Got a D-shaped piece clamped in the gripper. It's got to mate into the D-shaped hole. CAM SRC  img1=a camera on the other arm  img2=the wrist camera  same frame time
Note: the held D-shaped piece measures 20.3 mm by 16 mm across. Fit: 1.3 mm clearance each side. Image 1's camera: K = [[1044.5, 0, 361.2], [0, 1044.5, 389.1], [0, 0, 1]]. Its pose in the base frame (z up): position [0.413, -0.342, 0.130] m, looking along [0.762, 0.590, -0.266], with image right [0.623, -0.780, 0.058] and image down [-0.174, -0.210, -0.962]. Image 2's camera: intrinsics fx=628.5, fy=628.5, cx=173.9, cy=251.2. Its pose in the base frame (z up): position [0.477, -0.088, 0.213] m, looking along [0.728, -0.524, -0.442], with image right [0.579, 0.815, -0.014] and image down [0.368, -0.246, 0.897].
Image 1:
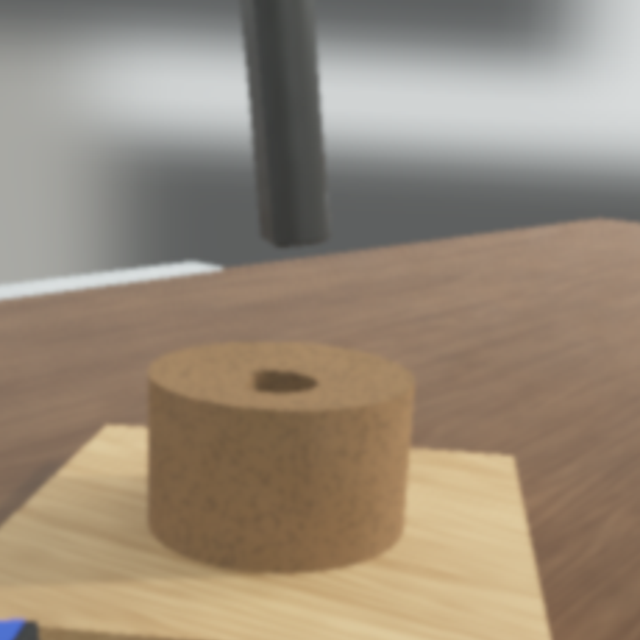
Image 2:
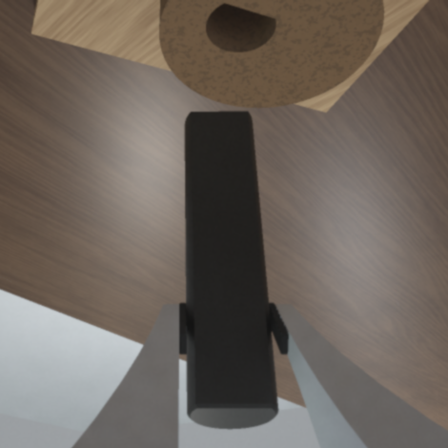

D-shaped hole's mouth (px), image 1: [275, 381]
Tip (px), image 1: [290, 241]
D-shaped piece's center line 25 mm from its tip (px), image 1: [281, 138]
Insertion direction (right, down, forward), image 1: [-0.06, 0.96, 0.27]
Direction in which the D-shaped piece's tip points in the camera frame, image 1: [0.06, 0.96, 0.29]
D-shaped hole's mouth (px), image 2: [240, 26]
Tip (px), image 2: [218, 123]
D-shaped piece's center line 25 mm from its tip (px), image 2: [221, 189]
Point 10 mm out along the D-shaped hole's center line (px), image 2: [241, 50]
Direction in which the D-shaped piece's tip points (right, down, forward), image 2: [0.00, -0.84, 0.55]
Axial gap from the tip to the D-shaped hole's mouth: 0.0385 m
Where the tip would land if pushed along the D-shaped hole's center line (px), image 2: [216, 28]
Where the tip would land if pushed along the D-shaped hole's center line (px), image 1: [284, 389]
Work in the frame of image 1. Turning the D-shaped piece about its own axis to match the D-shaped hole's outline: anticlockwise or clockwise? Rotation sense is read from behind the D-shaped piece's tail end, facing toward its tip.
Clockwise
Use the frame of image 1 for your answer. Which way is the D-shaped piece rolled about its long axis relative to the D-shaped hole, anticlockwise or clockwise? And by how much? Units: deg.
21 degrees anticlockwise
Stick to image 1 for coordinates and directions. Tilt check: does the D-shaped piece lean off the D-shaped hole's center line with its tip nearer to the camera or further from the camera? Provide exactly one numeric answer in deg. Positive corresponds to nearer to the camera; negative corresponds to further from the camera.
-1
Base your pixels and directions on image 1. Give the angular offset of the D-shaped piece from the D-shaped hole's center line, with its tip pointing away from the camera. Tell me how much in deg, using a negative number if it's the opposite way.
1
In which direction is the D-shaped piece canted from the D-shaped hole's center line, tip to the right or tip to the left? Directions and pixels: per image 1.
Right
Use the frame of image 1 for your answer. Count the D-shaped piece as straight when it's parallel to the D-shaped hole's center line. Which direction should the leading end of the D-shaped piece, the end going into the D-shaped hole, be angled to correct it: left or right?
left
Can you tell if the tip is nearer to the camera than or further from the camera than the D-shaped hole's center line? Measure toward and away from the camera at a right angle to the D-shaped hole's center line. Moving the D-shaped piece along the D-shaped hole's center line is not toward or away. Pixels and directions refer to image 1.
Nearer
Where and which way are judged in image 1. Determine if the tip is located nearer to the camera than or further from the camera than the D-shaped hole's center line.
Nearer
